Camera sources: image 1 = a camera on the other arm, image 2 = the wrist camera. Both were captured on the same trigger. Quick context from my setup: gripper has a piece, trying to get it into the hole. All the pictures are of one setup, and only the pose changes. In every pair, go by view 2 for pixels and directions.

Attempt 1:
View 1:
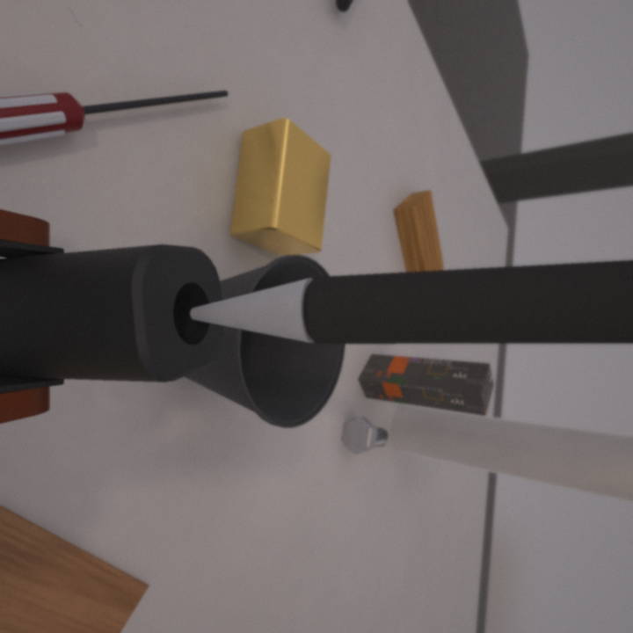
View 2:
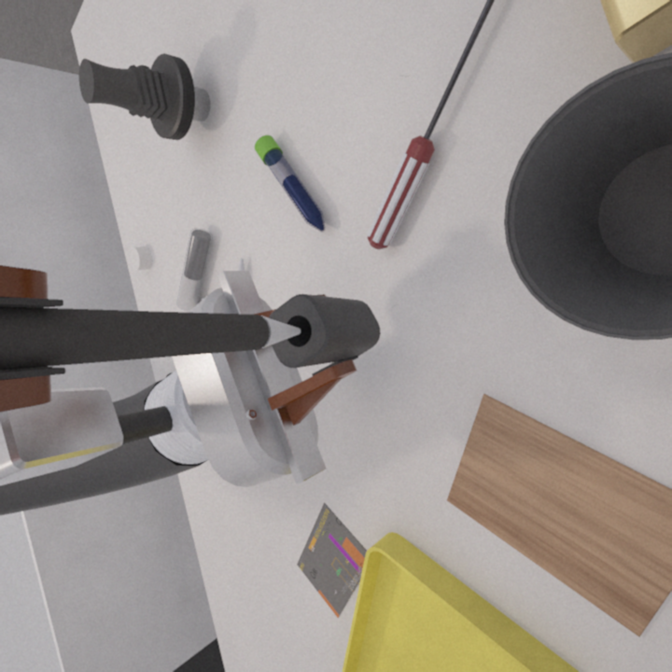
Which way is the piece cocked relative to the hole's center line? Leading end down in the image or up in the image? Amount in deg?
0.0°

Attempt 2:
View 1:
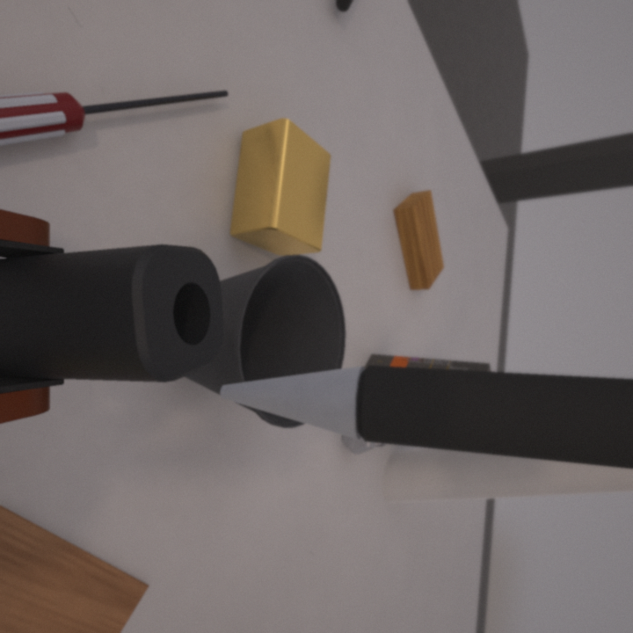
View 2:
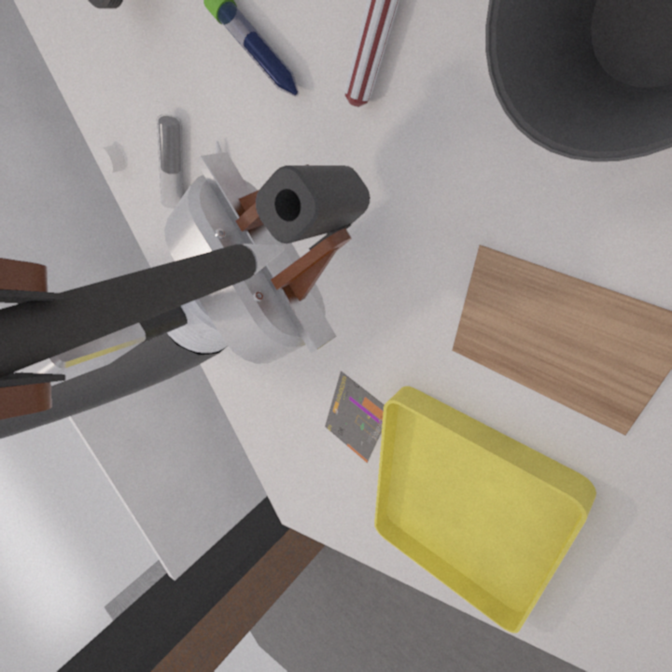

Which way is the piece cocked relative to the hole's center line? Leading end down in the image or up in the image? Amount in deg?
1.5° up
